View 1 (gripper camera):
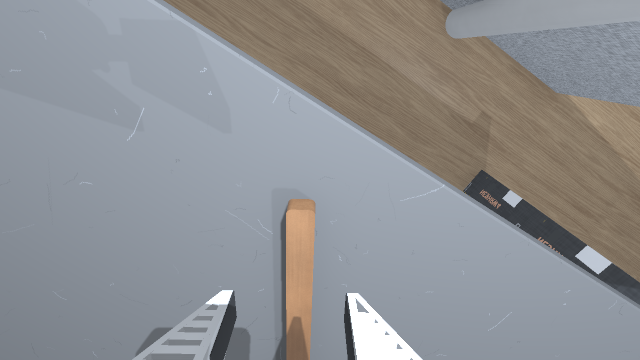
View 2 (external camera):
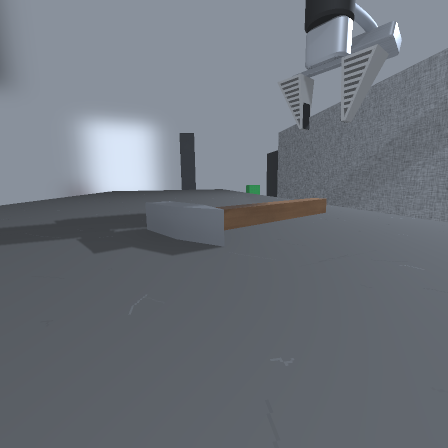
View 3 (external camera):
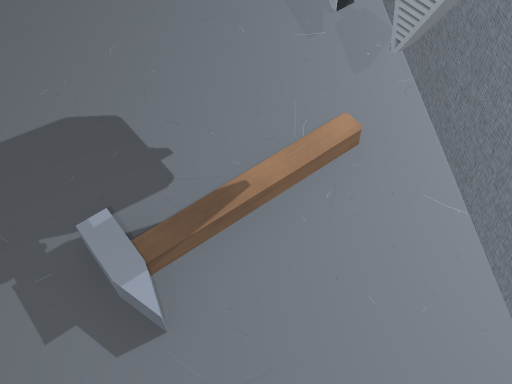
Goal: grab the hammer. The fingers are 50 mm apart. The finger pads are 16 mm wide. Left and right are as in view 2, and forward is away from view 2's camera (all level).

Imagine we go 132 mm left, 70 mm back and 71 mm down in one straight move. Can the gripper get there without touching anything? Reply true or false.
true
